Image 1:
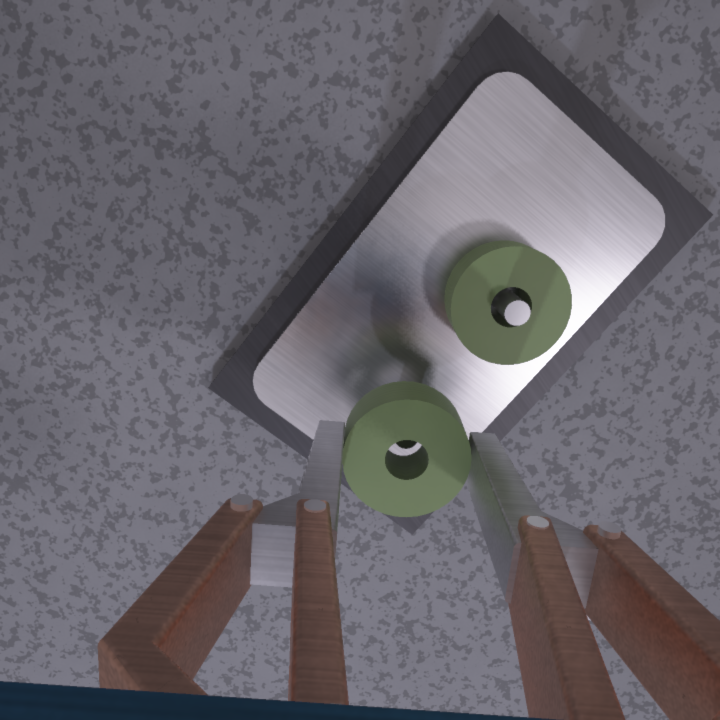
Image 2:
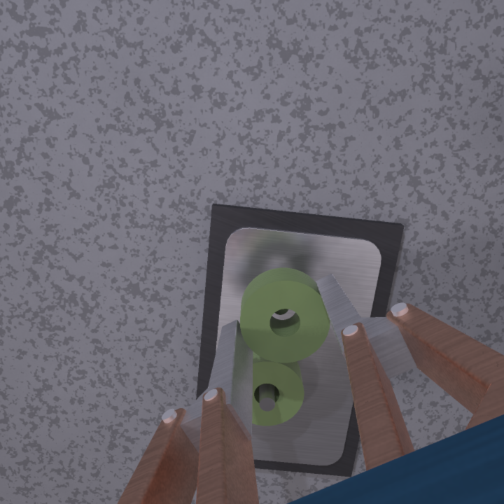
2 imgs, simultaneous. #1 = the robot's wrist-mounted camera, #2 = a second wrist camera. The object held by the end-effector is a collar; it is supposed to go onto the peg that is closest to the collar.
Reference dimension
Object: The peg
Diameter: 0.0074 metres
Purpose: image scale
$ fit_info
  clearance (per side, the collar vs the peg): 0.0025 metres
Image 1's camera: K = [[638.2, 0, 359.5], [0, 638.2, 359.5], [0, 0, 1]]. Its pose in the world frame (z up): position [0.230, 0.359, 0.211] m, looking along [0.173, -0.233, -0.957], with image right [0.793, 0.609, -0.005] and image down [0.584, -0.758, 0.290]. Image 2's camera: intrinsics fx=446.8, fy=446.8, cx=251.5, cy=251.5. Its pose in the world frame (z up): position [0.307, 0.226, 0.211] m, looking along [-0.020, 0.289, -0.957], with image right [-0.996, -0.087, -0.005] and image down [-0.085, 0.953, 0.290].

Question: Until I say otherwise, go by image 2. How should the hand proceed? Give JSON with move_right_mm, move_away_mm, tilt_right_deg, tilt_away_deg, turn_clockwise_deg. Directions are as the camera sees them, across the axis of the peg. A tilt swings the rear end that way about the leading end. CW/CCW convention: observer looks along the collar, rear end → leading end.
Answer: {"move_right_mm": -0.9, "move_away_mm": 0.1, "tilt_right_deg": 0, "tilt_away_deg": 0, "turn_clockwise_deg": 0}
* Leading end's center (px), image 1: [403, 437]
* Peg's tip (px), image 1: [406, 437]
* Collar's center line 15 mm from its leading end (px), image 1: [406, 458]
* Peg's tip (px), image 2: [280, 307]
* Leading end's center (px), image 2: [282, 306]
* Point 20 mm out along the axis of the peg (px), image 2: [283, 327]
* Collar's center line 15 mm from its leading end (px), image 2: [284, 322]
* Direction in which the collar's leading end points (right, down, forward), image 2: [0.00, -0.29, 0.96]
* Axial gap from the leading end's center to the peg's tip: 0 mm
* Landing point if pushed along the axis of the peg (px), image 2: [282, 306]
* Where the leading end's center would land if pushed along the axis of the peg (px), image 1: [403, 436]
